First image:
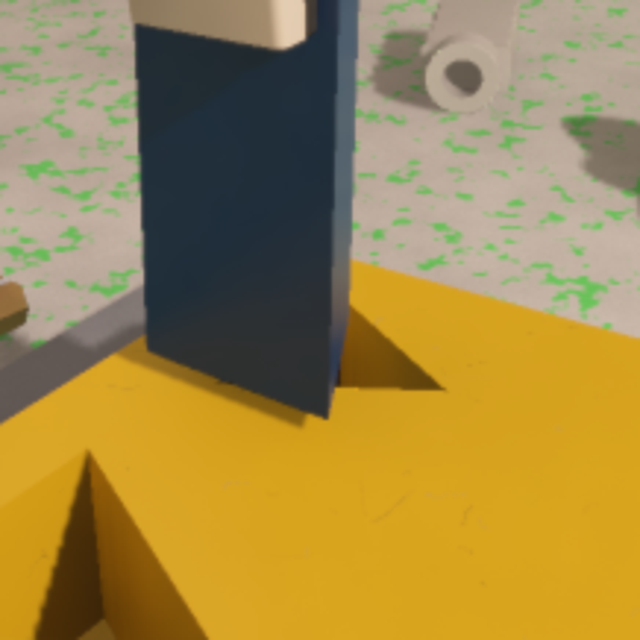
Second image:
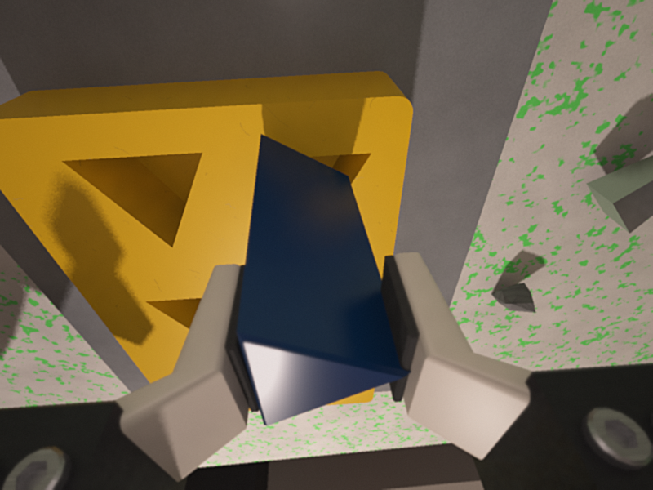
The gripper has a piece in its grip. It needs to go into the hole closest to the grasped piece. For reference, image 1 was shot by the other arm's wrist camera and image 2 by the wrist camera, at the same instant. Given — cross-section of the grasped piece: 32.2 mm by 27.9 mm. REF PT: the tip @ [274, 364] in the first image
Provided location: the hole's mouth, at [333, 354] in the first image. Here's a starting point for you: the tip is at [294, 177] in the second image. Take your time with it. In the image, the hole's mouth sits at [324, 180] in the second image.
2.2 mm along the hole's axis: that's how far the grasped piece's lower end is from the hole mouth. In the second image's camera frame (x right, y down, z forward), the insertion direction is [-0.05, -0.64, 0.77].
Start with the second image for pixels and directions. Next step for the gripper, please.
Swing the piece's back end 2° left, pivoting on its tip. Turn it 32° counterclockwise, as seen from its back end. Move the piece 10 mm right and 3 mm farther from the camera. Then guide it straight in.

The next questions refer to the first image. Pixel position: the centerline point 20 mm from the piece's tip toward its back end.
[274, 234]

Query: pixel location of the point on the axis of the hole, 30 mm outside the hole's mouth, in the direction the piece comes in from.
[333, 163]

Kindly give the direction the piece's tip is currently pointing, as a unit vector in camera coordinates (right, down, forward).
[0.03, 0.89, 0.45]

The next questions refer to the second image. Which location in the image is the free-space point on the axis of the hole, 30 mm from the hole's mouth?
[330, 233]

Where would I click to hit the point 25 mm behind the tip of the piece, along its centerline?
[296, 220]

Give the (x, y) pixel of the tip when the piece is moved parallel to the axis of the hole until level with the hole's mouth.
[294, 174]

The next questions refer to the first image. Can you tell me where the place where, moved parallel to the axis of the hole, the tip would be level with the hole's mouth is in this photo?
[274, 377]
